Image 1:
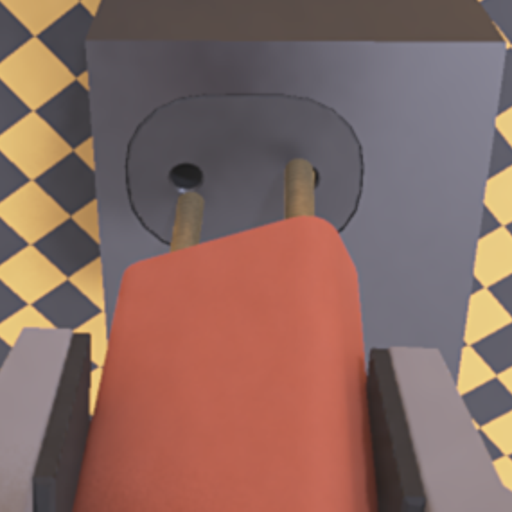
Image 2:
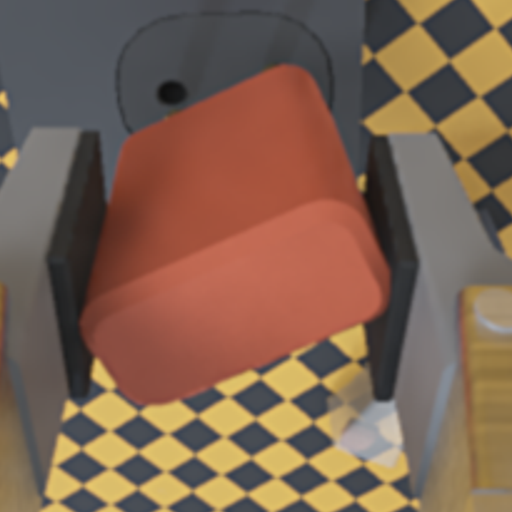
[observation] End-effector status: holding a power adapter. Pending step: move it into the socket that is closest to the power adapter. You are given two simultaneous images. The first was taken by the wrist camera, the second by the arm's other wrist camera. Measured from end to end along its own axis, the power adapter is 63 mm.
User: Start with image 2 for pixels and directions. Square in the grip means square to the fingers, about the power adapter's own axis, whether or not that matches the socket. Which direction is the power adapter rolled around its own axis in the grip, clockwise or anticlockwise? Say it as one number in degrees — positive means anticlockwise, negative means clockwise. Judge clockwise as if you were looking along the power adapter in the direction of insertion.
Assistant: 27
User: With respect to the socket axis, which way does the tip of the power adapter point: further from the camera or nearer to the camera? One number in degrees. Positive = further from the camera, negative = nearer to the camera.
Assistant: 7
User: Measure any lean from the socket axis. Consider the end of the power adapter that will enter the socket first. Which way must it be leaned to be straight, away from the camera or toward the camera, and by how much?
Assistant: Toward the camera, 7°
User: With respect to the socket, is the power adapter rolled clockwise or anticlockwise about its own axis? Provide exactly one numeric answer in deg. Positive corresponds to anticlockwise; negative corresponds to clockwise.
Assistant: 24
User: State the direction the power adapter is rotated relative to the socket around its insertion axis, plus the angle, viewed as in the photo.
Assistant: counterclockwise, 24°
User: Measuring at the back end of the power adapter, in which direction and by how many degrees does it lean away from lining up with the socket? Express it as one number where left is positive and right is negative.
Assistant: -2°
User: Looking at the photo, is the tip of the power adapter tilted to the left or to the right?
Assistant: To the left.
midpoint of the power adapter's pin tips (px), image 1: (244, 183)
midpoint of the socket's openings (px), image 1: (244, 178)
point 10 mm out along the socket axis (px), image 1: (244, 215)
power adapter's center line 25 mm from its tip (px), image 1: (236, 306)
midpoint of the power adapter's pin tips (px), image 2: (224, 96)
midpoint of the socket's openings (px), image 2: (224, 92)
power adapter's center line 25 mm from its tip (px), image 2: (228, 157)
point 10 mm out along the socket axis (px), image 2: (223, 120)
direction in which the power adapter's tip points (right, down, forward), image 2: [-0.04, -0.36, 0.93]
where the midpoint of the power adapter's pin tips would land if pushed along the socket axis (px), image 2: (224, 92)
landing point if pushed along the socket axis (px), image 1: (244, 178)
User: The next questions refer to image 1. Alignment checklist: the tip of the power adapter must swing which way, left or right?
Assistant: left
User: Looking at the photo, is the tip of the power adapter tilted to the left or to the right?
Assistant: To the right.
